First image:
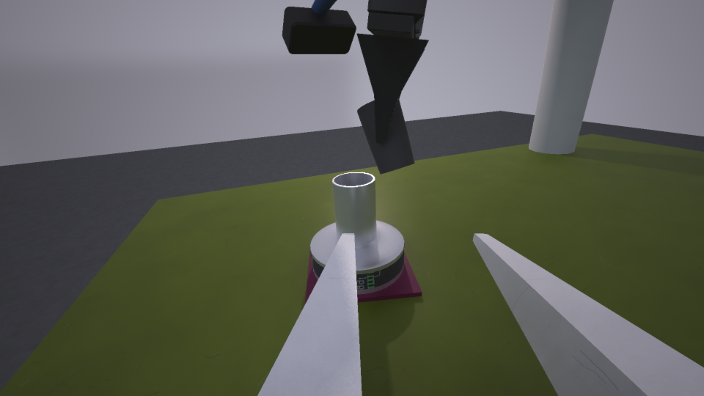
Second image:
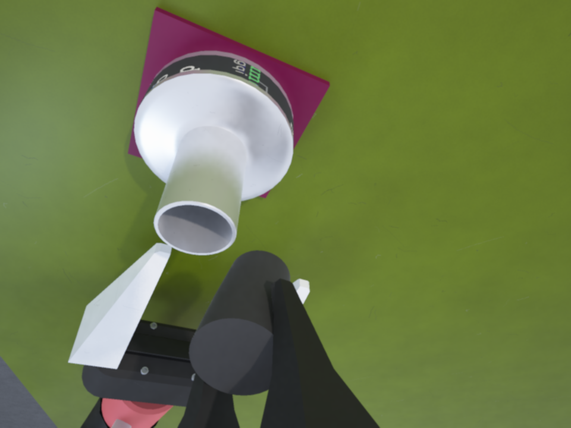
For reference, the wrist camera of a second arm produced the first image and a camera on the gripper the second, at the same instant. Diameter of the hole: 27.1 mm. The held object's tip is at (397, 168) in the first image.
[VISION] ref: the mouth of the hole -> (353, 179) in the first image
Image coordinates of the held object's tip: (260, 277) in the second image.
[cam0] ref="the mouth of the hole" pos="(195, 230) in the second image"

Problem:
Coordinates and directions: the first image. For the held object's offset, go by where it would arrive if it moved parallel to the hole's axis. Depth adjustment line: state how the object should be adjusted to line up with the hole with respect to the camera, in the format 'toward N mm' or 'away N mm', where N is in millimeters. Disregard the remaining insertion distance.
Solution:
away 3.2 mm

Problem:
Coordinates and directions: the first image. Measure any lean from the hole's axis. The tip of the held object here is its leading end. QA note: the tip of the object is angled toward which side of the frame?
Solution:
Right

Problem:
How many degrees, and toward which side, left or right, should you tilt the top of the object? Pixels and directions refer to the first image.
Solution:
16 degrees, right

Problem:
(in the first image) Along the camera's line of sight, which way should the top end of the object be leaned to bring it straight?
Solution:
Toward the camera

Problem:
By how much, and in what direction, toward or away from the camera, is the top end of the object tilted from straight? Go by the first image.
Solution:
19° away from the camera
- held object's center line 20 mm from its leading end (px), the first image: (388, 139)
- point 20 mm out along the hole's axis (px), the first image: (351, 150)
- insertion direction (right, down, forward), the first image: [0.05, 0.91, 0.40]
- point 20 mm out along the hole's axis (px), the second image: (184, 276)
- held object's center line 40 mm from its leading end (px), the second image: (239, 349)
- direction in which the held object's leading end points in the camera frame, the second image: [0.09, -0.38, 0.92]
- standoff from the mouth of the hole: 7.3 mm
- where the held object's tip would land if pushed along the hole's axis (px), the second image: (261, 261)
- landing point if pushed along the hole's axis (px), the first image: (397, 179)

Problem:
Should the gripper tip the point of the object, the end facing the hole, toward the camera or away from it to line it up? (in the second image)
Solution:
Toward the camera

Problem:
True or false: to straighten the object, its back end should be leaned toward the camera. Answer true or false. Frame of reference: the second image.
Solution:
false
